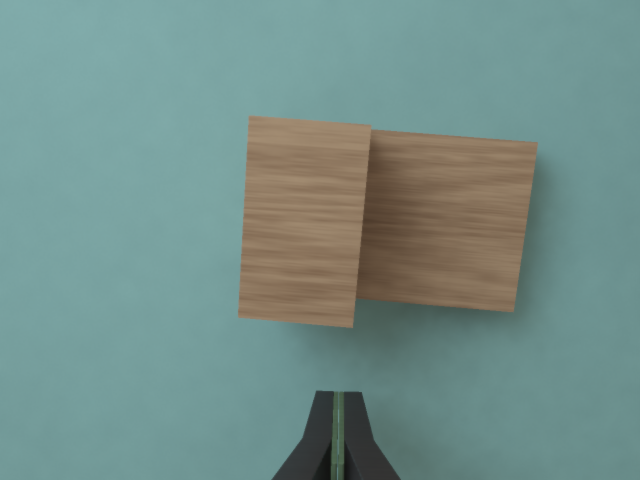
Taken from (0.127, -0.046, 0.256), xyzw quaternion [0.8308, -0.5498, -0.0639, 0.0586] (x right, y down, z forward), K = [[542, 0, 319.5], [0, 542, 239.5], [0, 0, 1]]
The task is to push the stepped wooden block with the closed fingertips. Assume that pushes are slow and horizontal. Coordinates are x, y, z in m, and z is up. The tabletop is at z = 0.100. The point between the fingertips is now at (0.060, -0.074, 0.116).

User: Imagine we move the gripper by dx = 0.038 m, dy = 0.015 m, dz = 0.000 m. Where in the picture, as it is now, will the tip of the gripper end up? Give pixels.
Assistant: (344, 267)

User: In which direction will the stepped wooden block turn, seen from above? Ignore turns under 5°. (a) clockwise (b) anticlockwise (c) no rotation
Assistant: c

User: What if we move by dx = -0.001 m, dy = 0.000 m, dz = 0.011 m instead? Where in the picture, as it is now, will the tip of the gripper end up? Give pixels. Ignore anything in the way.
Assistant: (336, 435)

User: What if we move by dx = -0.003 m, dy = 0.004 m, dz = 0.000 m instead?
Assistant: (322, 415)
